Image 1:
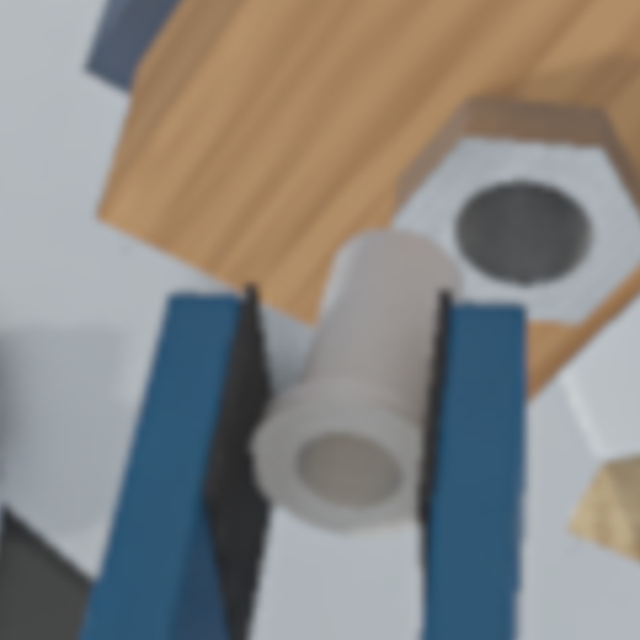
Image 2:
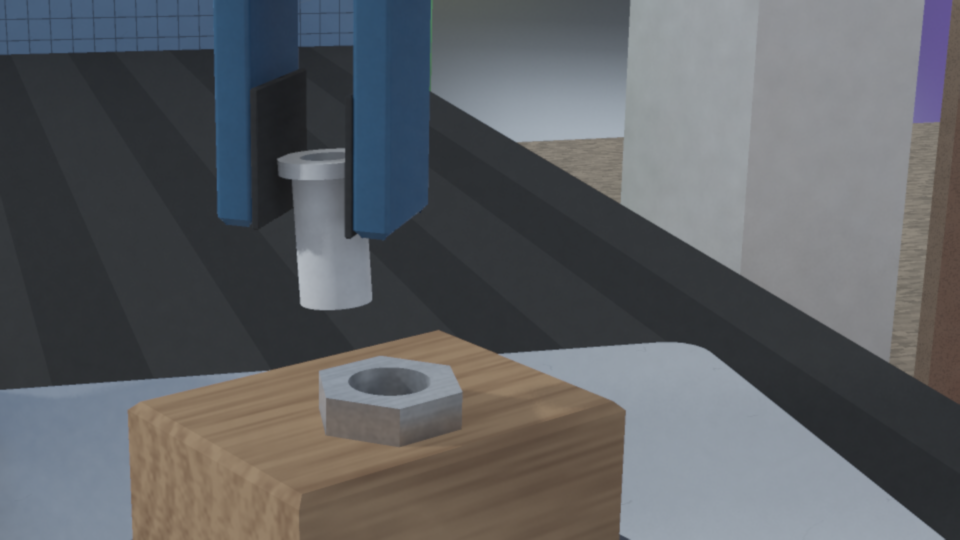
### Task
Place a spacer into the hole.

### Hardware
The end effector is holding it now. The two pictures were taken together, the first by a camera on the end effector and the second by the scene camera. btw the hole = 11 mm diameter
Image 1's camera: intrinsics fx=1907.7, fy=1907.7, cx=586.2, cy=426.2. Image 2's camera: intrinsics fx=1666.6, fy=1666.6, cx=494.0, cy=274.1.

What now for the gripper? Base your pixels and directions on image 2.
Swing the spacer's rear end 4° right and 4° towards the camera, pivoting on its tip. Move the spacer 7 mm right and 6 mm towards the camera. Then slide it straight in.
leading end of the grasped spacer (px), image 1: (399, 279)
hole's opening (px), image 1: (523, 234)
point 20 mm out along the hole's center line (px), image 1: (511, 422)
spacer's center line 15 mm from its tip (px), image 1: (361, 422)
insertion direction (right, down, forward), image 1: [0.02, -0.73, 0.68]
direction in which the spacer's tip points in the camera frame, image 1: [0.10, -0.70, 0.71]
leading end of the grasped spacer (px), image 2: (336, 301)
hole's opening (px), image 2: (389, 381)
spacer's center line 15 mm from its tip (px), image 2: (329, 190)
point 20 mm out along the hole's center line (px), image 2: (390, 235)
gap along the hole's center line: 9 mm
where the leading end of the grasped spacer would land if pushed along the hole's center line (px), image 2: (336, 366)
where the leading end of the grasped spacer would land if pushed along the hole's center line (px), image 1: (409, 197)
